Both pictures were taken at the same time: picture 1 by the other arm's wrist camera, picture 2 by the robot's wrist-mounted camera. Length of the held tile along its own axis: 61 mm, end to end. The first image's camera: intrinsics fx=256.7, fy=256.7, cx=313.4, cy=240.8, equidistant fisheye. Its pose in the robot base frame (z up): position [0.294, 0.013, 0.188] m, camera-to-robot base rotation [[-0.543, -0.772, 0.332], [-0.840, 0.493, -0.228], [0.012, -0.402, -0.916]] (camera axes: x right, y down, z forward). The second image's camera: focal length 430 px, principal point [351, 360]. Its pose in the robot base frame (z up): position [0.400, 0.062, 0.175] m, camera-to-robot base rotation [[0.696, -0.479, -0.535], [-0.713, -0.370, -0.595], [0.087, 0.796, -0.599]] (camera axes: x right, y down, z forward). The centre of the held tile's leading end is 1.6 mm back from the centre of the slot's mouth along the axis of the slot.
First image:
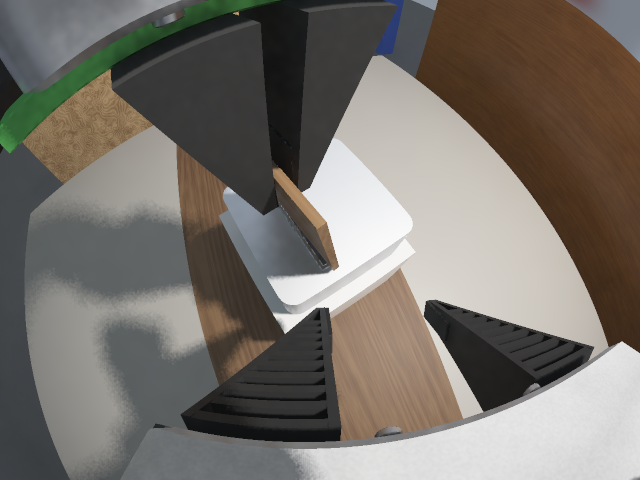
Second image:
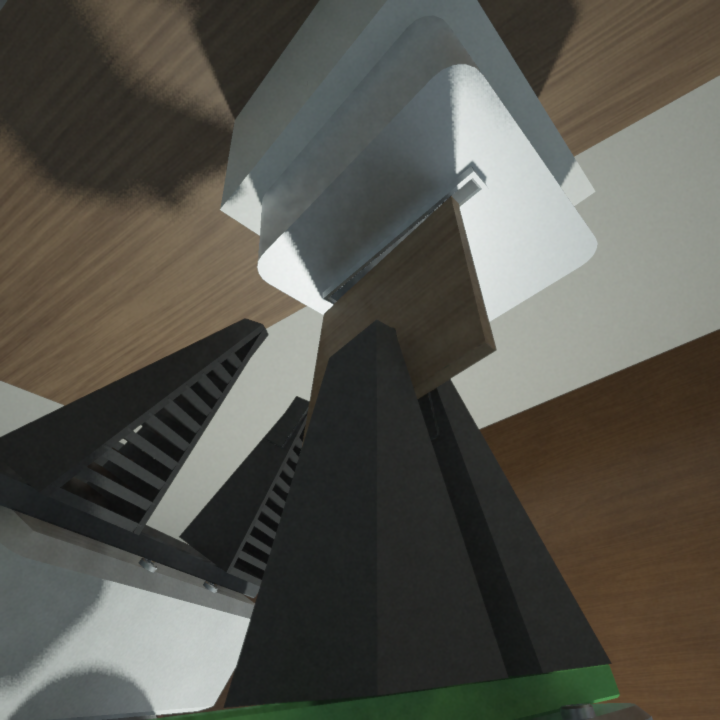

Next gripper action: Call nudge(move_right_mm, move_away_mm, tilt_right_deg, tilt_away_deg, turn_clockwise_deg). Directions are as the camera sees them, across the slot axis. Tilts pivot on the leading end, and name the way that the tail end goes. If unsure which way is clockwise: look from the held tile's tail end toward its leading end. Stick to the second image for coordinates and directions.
nudge(5.1, -3.3, 6, 9, 3)

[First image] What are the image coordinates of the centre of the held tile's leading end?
[302, 226]

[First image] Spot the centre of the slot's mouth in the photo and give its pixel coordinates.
[296, 219]

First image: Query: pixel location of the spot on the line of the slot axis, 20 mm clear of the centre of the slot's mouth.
[294, 199]

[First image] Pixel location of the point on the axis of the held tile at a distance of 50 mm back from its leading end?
[275, 177]

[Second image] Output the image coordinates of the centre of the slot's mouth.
[396, 249]

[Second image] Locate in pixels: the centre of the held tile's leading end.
[383, 264]

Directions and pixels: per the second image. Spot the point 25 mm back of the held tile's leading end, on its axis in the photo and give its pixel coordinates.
[383, 313]

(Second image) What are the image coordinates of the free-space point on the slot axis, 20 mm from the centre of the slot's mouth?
[407, 293]

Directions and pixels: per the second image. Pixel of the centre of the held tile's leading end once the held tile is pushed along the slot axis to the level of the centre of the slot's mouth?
[382, 261]

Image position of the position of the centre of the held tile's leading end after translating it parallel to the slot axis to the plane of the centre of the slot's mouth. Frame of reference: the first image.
[302, 227]

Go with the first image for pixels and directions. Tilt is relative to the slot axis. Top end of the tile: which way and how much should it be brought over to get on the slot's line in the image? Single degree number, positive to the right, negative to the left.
10°
